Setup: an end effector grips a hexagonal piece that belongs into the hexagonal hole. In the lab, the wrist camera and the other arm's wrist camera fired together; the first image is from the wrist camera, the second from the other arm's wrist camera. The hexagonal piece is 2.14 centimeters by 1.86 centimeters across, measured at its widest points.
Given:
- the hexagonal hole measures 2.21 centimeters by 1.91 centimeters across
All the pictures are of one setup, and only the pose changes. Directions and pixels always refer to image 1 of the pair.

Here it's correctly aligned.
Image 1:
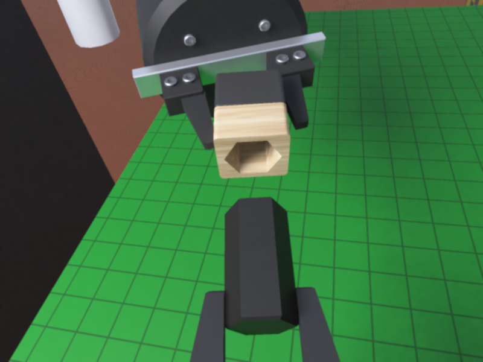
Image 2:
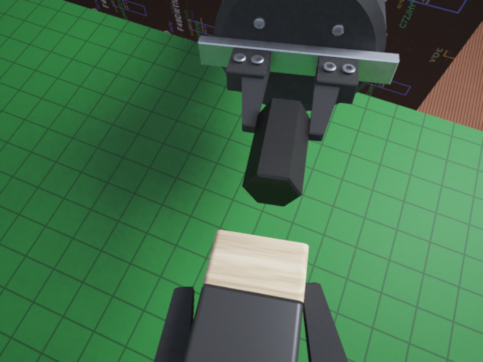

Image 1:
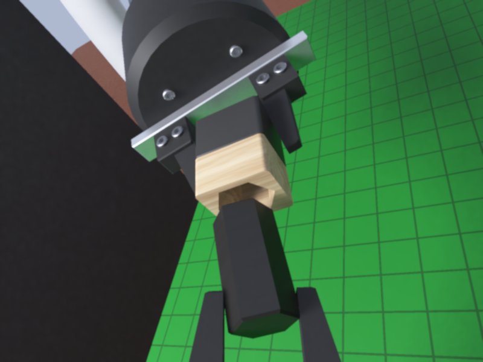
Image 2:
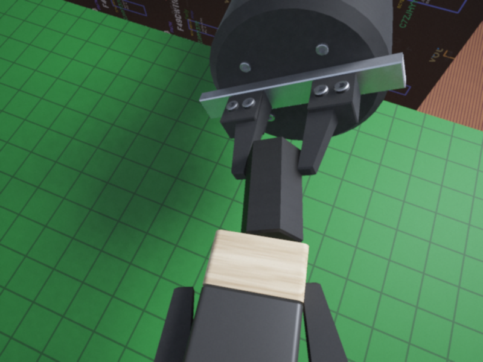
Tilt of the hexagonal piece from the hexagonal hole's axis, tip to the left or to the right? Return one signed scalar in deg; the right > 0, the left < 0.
-6
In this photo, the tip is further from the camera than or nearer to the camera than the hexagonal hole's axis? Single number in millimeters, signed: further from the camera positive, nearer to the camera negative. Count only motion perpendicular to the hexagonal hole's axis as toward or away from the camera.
+2.4
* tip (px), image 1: (242, 215)
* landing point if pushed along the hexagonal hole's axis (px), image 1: (241, 205)
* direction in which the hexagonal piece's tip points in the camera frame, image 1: [-0.17, -0.76, 0.63]
